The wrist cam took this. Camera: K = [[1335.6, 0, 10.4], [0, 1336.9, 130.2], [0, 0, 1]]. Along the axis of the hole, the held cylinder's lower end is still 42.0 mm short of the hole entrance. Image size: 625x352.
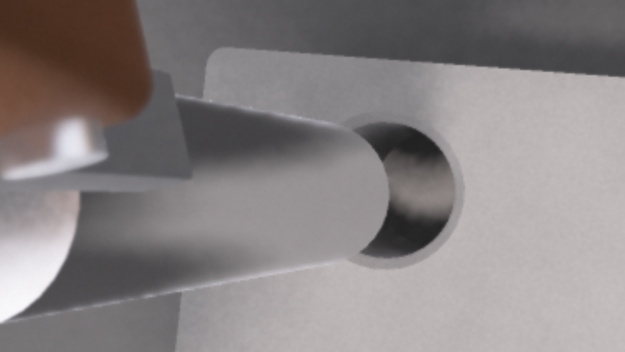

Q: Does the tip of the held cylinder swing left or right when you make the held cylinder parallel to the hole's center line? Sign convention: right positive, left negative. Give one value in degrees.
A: 0
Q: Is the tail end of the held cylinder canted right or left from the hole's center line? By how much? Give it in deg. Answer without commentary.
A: 0°
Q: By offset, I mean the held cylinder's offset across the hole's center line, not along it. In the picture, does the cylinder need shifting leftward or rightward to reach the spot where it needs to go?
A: It needs shifting rightward.
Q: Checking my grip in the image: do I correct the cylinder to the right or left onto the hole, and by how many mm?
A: Right, 1 mm
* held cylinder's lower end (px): [316, 193]
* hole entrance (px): [382, 190]
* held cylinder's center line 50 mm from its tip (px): [210, 192]
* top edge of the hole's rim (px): [381, 121]
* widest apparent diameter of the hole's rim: 139 px
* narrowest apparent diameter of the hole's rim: 136 px
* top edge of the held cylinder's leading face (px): [315, 121]
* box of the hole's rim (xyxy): [314, 121, 453, 258]
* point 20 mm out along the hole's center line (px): [356, 190]
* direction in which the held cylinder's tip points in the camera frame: [0.47, 0.04, 0.88]
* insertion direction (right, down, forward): [0.47, 0.03, 0.88]
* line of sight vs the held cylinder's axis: 15°
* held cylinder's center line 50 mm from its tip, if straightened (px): [209, 195]
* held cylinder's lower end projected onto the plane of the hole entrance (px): [376, 191]
